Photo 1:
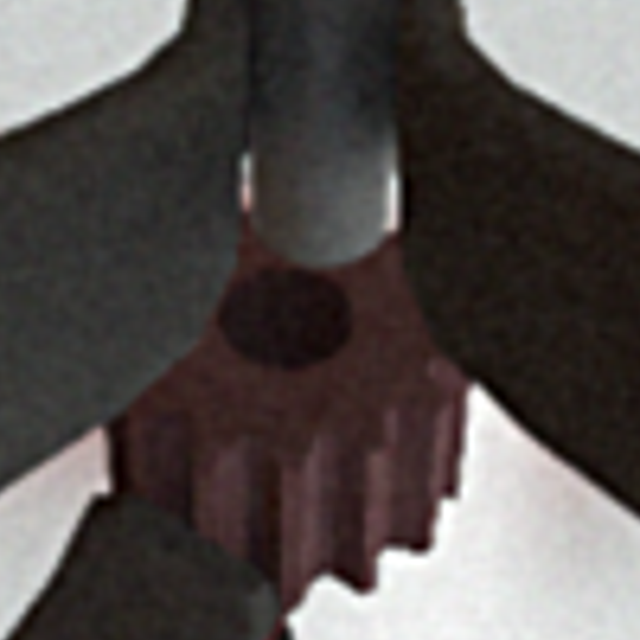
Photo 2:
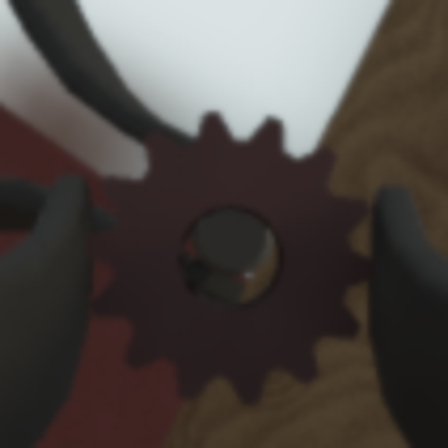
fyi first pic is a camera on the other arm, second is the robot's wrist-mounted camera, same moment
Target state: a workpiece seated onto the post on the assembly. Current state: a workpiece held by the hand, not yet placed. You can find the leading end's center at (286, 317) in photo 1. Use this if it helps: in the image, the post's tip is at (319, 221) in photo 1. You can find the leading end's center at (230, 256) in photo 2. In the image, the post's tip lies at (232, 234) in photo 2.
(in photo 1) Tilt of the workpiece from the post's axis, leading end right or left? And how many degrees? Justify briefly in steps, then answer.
Leading end at (286, 317)
10 mm back along its center line: (285, 407)
If it were straight, that would be at (285, 407)
The difference has a component of 0.0 px right
At about 14.29 px/mm, that's 0.0 / 14.29 = 0.0 mm
Its back end leans asin(0.0 / 10) = 0° that way
So: 0°
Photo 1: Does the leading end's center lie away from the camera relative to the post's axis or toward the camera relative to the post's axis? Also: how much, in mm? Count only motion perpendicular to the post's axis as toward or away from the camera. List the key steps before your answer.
Leading end at (286, 317), post at (319, 221)
Gap along the axis ≈ 10.7 mm
Pushed straight on, it lands at (287, 211)
Its miss has a component of 10.0 px away from the camera
Scale that way ≈ 11.41 px/mm
Offset = 10.0 / 11.41 = 0.9 mm
So: Away, 0.9 mm
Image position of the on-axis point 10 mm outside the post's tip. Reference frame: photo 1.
(317, 321)
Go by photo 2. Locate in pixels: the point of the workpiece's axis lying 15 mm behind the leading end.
(230, 258)
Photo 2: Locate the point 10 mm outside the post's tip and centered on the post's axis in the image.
(232, 233)
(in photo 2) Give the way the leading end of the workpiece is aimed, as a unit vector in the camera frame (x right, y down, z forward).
[-0.04, 0.19, 0.98]
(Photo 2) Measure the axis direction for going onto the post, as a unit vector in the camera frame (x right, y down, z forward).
[-0.04, 0.19, 0.98]
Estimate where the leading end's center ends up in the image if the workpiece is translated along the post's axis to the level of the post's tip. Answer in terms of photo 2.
(230, 255)
